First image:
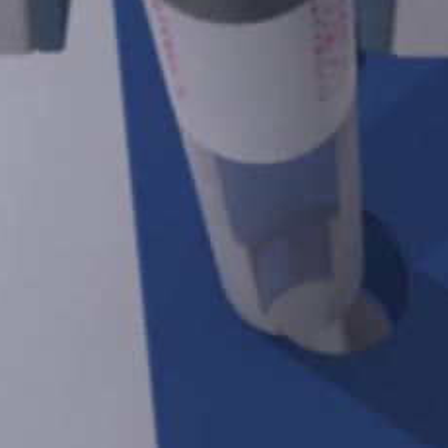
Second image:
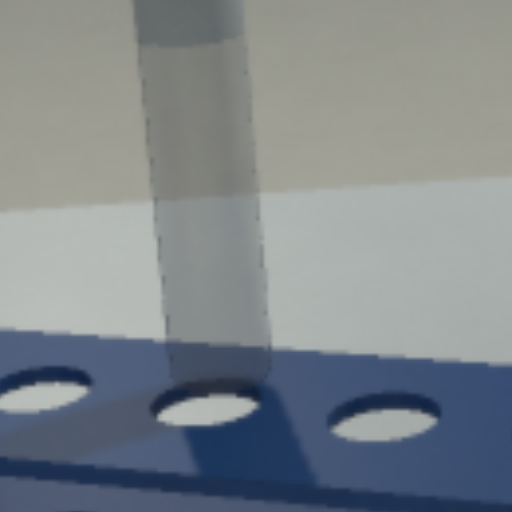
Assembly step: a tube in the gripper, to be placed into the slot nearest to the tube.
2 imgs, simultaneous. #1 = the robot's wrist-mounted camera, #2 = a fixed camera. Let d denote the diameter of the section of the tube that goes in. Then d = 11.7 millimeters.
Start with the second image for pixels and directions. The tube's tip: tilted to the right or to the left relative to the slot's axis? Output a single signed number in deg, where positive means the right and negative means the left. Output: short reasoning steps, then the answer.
Tip at (222, 377)
30 mm back along its center line: (198, 116)
If it were straight, that would be at (189, 122)
The difference has a component of 9.9 px to the right
At about 9.25 px/mm, that's 9.9 / 9.25 = 1.1 mm
Its top leans asin(1.1 / 30) = 2° that way, so its tip points to the left
Final answer: -2
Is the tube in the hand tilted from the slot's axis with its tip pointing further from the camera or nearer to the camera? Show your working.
If it were straight, the tube would be seen about 67° from end-on
It's seen about 70° from end-on
Its top leans 70 - 67 = 3° further from the camera, so its tip points nearer to the camera
Final answer: Nearer
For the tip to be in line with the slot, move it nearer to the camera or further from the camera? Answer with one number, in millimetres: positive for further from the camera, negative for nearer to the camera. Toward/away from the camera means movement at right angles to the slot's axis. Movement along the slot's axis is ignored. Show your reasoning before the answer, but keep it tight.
The second image: tip at (222, 377), slot at (206, 402)
The first image: tip at (291, 268), slot at (334, 276)
Let g be the gap along the axis, d the offset away from the second image's camera, and s the offset to the right in the second image
s ≈ 2.1 mm
In the second image it looks 2.6 mm out along the axis: 0.92 g + 0.4 d = 2.6
In the first image it looks 0.1 mm out along the axis: 0.3 g - 0.66 d + 0.69 s = 0.1
Solving: g = 1.6 mm, d = 2.8 mm
Final answer: -2.8
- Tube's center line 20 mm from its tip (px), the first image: (278, 181)
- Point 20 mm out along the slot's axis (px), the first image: (345, 190)
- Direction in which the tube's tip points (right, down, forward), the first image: [0.10, 0.52, 0.85]
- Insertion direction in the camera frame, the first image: [0.04, 0.52, 0.85]
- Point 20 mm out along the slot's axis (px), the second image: (184, 234)
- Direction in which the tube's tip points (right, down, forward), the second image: [0.07, 0.90, 0.43]
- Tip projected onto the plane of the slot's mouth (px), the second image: (223, 389)
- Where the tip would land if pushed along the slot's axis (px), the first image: (291, 274)
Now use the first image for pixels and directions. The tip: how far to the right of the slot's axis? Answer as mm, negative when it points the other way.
-3.5
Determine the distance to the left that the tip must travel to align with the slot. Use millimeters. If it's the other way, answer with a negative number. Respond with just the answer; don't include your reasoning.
-3.5
